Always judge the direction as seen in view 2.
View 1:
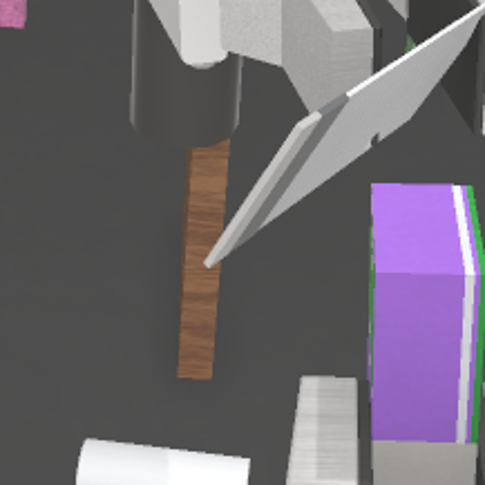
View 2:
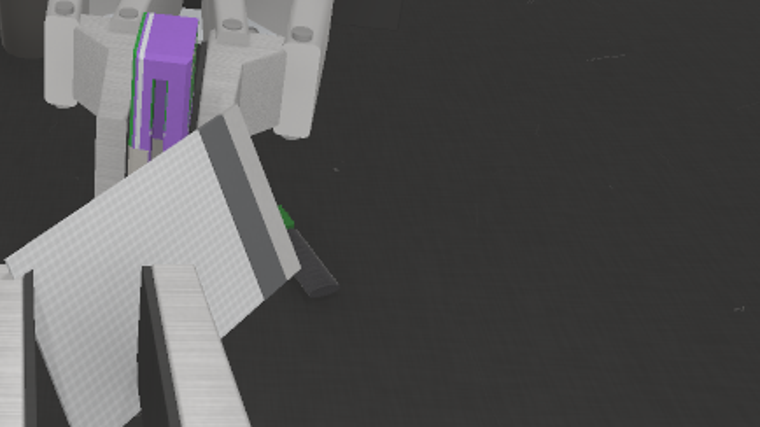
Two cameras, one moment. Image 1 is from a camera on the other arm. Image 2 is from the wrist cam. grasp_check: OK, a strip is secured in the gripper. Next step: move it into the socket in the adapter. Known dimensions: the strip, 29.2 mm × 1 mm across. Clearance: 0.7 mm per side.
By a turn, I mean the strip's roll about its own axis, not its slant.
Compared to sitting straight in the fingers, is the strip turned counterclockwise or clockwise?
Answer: Counterclockwise
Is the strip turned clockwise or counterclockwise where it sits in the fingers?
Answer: Counterclockwise
